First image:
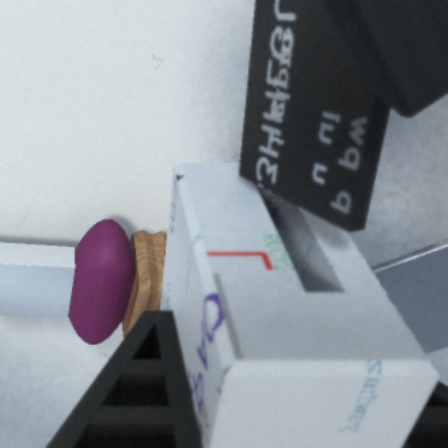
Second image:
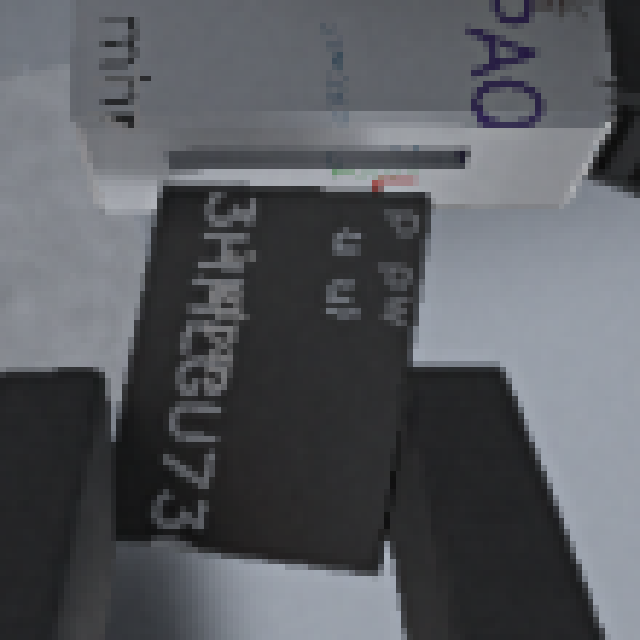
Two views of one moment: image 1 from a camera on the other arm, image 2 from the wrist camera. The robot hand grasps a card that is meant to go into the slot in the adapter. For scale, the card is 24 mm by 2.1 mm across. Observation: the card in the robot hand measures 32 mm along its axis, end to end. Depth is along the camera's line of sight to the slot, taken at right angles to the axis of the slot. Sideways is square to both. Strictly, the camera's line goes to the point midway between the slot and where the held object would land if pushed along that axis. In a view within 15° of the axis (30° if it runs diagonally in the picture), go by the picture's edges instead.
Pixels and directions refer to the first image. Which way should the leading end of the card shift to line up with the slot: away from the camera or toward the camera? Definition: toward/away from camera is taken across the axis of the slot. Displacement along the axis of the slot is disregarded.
toward

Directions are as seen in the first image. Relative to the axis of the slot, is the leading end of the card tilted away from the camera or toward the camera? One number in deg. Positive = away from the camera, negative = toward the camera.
-9

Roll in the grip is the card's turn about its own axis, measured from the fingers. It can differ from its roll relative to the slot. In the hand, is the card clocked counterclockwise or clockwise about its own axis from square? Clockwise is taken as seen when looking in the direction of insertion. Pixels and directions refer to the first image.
counterclockwise

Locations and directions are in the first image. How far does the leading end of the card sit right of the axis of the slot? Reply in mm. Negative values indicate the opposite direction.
-1.0

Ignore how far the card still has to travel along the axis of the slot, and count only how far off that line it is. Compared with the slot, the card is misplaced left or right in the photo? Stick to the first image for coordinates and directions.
Left

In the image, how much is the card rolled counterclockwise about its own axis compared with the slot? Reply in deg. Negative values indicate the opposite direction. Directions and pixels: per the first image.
+16

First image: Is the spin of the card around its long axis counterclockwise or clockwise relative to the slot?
counterclockwise
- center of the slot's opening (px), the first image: [293, 229]
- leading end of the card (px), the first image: [292, 199]
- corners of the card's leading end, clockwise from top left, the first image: [238, 176], [251, 174], [364, 231], [347, 233]
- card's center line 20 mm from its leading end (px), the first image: [319, 19]
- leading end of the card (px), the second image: [294, 190]
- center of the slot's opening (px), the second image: [319, 158]
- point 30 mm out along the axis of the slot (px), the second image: [330, 500]
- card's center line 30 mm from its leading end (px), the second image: [238, 533]
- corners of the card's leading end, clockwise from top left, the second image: [161, 181], [429, 191], [433, 201], [169, 190]
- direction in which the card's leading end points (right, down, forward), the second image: [0.17, -0.97, 0.14]
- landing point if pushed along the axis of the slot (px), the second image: [293, 159]
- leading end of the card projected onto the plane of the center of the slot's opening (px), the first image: [287, 220]

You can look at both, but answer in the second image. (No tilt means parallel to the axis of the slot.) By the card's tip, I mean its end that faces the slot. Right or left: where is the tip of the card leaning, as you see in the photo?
right

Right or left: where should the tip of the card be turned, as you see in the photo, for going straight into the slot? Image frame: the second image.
left

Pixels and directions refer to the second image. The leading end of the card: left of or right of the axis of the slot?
left

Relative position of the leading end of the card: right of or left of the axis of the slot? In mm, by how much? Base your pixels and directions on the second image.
left, 2.3 mm
